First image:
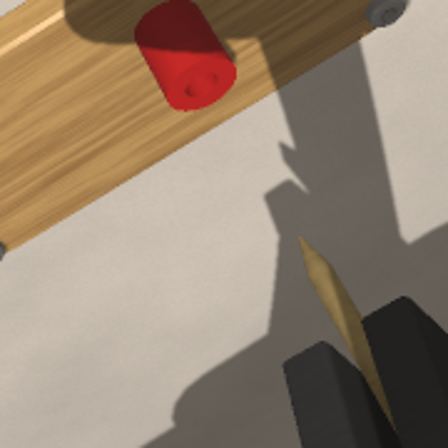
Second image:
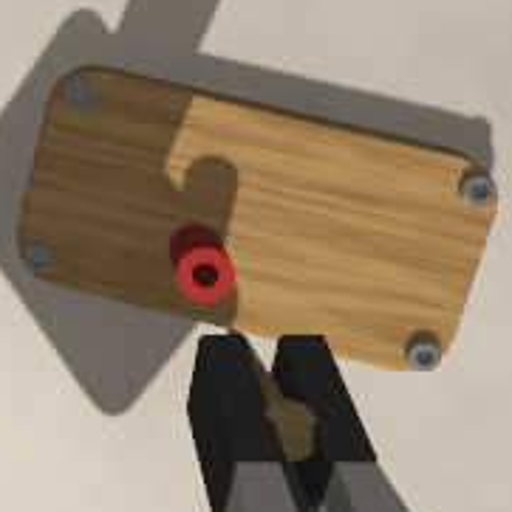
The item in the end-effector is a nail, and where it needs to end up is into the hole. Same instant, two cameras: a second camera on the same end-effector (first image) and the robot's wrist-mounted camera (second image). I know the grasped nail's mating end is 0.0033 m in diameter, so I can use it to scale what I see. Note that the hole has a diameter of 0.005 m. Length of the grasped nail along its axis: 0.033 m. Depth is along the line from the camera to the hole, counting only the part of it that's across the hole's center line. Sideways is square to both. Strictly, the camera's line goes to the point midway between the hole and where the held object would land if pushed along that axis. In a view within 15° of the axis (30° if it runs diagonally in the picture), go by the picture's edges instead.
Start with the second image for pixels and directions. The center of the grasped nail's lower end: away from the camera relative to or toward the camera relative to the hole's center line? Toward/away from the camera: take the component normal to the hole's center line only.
toward
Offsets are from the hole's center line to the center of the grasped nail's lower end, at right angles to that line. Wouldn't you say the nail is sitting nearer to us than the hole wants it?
Yes
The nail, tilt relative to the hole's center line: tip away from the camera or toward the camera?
away
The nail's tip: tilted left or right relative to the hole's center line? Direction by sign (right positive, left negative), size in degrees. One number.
-4
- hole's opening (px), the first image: [201, 85]
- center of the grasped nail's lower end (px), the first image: [300, 237]
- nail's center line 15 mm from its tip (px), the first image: [364, 349]
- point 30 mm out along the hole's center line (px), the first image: [306, 266]
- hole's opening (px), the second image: [205, 275]
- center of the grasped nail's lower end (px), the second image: [229, 329]
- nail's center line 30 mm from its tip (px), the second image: [284, 421]
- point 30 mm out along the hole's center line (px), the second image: [237, 358]
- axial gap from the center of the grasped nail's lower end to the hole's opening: 25 mm
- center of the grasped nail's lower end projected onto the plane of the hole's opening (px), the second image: [203, 263]
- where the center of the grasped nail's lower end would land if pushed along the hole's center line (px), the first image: [213, 88]
